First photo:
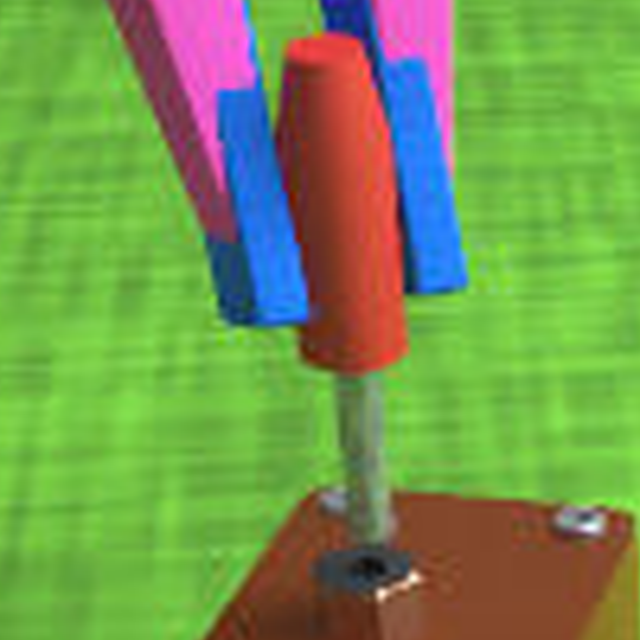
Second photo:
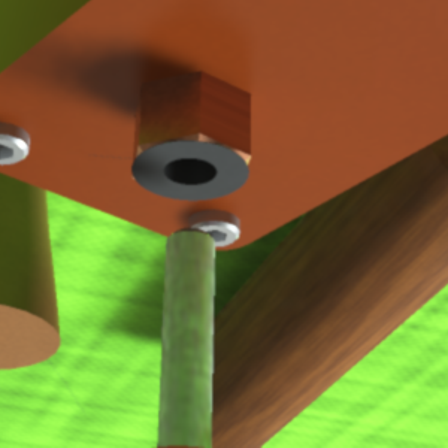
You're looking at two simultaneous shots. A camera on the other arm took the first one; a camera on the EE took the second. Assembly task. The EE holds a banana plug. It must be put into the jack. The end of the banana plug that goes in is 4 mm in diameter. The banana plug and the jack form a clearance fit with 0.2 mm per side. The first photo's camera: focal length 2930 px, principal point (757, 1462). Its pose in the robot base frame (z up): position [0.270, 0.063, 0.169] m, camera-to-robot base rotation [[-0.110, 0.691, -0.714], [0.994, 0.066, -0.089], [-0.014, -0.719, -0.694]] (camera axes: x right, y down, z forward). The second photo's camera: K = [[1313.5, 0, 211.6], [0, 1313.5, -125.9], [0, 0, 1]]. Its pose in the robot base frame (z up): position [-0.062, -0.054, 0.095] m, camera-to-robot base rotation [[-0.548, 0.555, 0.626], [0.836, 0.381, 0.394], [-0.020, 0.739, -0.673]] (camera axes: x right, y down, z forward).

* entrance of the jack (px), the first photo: (364, 568)
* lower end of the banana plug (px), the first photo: (372, 538)
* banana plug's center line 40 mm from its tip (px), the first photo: (327, 88)
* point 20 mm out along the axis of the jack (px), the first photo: (340, 358)
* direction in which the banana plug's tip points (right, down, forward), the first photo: [0.00, 0.69, 0.72]
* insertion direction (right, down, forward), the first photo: [0.01, 0.72, 0.69]
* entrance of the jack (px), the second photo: (190, 171)
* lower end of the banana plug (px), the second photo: (190, 235)
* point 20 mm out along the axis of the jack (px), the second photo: (181, 417)
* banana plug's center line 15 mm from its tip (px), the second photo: (184, 423)
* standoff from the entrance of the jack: 4.3 mm
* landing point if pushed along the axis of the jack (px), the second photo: (192, 188)
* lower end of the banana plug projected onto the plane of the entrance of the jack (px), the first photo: (376, 581)
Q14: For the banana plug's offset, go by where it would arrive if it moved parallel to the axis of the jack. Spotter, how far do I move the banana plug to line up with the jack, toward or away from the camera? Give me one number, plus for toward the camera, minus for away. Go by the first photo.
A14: -2.7 mm
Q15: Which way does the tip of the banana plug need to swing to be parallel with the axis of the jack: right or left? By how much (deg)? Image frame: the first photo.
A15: right, 1°
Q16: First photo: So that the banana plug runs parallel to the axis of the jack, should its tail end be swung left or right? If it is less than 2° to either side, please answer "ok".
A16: ok
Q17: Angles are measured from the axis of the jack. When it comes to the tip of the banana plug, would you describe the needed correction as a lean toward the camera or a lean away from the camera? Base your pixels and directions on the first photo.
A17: Toward
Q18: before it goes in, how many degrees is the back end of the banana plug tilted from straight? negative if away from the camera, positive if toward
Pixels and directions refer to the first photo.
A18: +2°
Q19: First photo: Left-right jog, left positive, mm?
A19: 1.0 mm
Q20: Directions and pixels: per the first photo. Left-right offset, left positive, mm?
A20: -1.0 mm
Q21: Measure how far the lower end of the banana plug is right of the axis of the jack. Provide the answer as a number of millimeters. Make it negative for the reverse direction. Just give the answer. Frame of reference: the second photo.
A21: 0.2
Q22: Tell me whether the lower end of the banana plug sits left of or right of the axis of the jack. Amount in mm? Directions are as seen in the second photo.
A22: right, 0.2 mm
